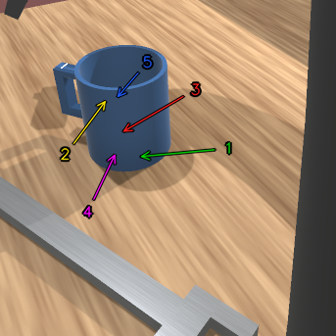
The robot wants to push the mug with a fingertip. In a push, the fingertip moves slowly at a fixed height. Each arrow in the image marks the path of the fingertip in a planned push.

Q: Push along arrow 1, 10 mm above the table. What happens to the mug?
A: It slides, and turns clockwise by about 20° (seen from above).
